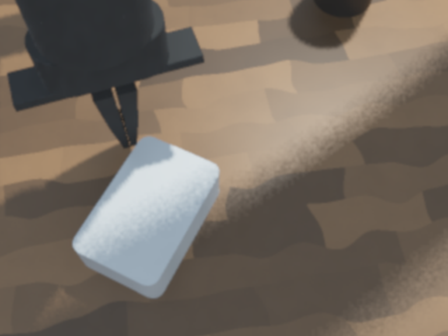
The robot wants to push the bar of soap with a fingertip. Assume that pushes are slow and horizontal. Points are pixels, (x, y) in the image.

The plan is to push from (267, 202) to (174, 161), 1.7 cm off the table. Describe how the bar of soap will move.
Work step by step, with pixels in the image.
In the image, it goes mostly left.
The center of mass is at (151, 214). Projected to the push's height, it's at (149, 210).
The push's line passes above the center of mass.
Pushing left, above the center of mass, turns it counterclockwise.
Answer: It slides, and turns counterclockwise by about 30° (seen from above).
